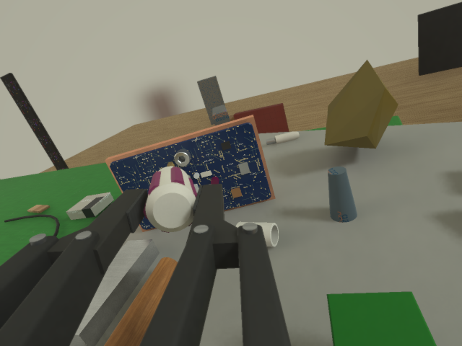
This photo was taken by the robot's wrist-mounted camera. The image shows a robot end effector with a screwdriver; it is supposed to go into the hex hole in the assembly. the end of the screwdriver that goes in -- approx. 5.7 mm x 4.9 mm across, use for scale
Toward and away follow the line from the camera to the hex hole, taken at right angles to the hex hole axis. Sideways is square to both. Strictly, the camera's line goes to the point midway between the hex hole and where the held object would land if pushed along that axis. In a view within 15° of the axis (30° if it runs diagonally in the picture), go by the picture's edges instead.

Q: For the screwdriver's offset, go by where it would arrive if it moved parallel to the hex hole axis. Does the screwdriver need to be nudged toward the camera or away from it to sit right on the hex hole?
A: Toward it

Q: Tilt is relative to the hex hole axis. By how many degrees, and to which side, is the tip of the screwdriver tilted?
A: 5° to the left

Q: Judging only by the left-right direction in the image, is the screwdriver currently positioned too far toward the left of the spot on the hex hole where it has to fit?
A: Yes

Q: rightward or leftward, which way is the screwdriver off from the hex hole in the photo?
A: leftward

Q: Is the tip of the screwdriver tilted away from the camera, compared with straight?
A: Yes
